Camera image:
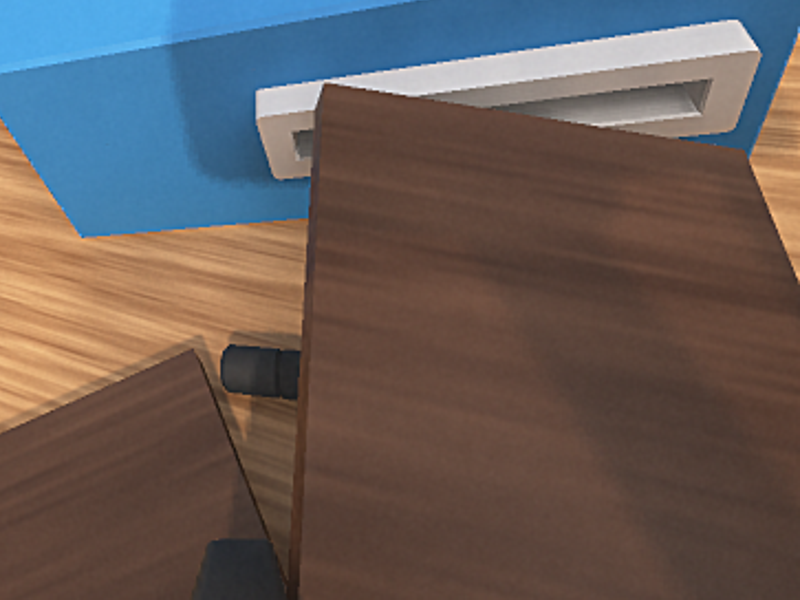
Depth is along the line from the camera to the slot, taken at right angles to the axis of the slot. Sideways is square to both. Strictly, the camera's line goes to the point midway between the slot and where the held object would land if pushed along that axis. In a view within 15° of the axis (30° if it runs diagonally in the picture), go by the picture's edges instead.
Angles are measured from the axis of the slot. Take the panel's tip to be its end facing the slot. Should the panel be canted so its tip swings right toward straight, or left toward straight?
Left

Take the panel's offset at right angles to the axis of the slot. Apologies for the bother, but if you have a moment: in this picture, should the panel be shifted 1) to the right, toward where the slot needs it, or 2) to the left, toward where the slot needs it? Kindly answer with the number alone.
2

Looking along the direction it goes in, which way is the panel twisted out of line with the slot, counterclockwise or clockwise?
It's twisted 20° clockwise out of line.

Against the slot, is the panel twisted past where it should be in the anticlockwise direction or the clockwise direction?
clockwise

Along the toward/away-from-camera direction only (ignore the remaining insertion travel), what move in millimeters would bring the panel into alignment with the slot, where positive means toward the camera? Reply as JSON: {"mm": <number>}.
{"mm": -2.9}
